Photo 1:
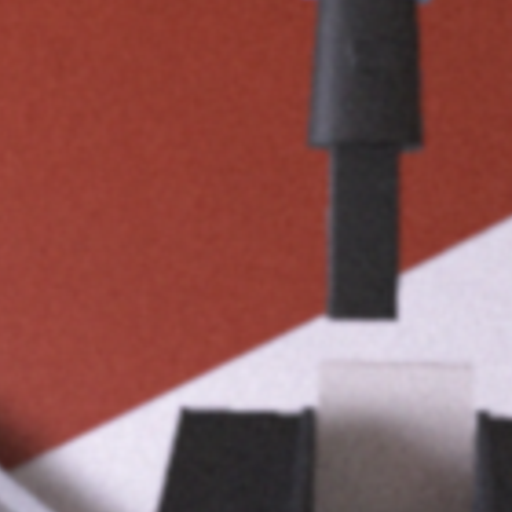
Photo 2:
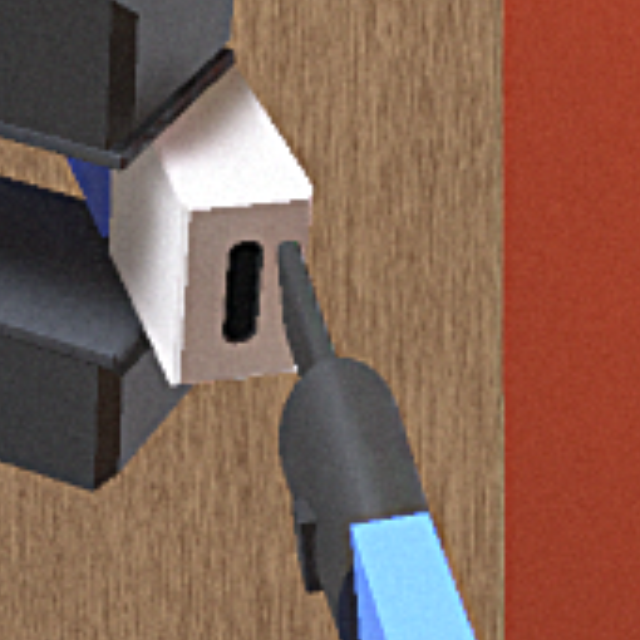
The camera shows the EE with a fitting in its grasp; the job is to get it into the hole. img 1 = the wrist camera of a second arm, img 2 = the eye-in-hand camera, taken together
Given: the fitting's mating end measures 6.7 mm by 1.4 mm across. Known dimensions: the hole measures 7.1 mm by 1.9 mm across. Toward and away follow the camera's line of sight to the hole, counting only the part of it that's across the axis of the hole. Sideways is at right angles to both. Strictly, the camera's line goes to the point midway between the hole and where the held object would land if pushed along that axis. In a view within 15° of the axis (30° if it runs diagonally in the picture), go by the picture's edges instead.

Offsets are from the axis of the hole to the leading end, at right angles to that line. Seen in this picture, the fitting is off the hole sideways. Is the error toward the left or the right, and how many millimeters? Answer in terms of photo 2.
Toward the right, 3 mm

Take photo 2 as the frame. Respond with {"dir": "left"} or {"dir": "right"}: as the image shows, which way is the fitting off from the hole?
{"dir": "right"}

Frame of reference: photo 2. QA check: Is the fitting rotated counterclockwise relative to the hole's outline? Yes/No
Yes

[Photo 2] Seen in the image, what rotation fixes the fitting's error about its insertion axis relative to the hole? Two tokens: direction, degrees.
clockwise 9

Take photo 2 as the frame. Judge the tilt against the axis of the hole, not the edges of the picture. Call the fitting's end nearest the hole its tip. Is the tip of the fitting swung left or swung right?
It's swung right.

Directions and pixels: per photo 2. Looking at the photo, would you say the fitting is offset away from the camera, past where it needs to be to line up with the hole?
No

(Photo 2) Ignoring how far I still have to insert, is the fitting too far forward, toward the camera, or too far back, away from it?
It's too far forward.

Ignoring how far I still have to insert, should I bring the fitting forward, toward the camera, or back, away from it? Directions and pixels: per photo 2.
I should bring it back.

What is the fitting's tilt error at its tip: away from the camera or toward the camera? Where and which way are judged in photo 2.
The tip is off by 4° away from the camera.
